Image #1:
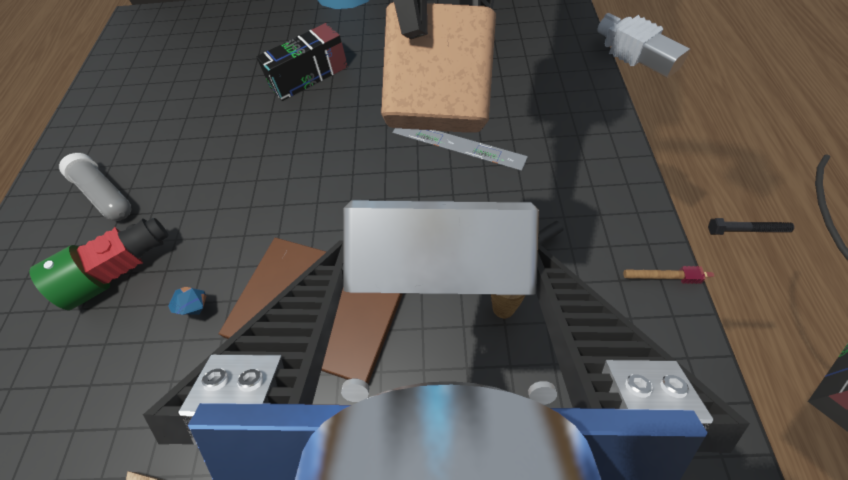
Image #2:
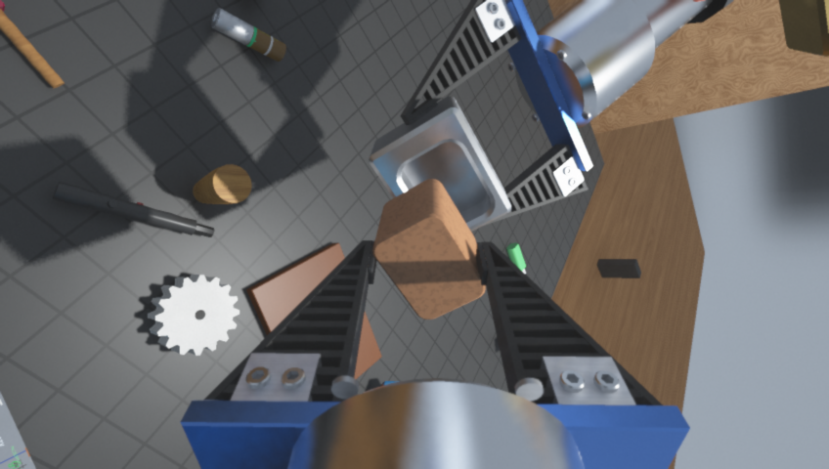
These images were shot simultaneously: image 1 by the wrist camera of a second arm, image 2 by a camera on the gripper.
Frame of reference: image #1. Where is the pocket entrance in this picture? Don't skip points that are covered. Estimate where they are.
[430, 202]

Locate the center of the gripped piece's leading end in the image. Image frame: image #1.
[434, 124]

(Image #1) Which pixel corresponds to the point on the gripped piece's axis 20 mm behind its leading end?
[437, 69]

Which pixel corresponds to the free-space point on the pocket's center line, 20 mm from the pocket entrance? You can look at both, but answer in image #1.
[431, 146]

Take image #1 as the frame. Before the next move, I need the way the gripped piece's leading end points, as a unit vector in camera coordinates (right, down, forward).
[-0.06, 1.00, 0.08]

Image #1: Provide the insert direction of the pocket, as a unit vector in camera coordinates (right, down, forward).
[-0.01, 1.00, 0.07]

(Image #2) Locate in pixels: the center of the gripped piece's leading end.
[429, 226]

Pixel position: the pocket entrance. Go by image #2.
[446, 191]

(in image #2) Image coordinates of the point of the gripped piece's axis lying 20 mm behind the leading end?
[429, 248]

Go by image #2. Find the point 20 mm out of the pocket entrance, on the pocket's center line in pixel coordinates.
[448, 208]

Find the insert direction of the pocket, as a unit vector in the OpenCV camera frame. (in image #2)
[0.02, -0.48, 0.88]

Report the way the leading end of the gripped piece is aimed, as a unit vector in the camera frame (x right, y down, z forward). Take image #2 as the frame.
[0.03, -0.44, 0.90]

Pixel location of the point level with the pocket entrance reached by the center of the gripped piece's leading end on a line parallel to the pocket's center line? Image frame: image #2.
[428, 198]

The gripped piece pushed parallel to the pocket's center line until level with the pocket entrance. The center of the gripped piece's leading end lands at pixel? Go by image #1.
[433, 203]

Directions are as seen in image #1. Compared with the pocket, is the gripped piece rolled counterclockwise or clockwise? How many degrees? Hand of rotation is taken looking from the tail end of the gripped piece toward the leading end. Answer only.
0°

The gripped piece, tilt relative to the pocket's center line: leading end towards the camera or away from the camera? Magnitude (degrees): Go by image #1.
1° away

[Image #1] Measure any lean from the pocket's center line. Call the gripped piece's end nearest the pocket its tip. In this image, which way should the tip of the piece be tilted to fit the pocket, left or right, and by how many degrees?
Right, 3 degrees

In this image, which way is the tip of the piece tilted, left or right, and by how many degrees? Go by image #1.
Left, 3 degrees

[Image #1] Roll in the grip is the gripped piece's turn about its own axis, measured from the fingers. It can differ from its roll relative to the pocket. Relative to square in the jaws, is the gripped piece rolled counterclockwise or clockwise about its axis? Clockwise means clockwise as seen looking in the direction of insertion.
Counterclockwise

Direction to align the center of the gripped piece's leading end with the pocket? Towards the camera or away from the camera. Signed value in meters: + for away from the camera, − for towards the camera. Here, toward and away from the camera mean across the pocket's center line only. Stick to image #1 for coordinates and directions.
-0.0093

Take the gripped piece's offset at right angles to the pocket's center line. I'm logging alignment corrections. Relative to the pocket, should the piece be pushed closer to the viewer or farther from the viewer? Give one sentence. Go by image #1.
It should be pushed closer to the viewer.

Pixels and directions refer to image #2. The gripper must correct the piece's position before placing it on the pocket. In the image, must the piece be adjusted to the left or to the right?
To the right

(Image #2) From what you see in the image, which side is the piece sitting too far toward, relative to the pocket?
The left
